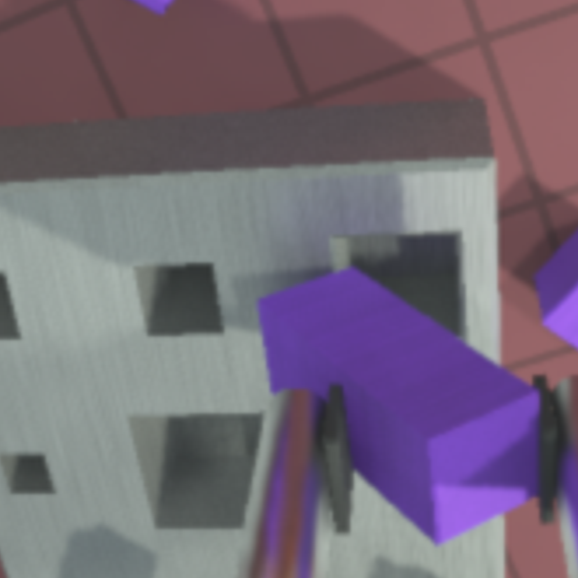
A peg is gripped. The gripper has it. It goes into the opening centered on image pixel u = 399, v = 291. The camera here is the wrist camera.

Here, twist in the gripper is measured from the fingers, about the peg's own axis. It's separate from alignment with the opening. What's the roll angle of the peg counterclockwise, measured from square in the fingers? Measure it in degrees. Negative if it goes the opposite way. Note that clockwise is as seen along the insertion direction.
1
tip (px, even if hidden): [309, 328]
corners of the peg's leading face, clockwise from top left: [258, 299], [347, 269], [356, 355], [271, 388]
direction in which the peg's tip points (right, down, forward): [-0.59, -0.30, 0.75]
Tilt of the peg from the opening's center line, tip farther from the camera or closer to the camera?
farther
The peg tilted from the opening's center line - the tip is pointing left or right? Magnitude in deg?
left, 33°
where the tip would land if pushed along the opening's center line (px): [312, 310]
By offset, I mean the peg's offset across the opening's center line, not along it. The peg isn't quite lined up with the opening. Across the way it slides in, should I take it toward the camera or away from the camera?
toward
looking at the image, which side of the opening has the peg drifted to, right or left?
left
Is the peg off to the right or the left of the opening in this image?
The left
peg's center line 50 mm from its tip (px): [484, 466]
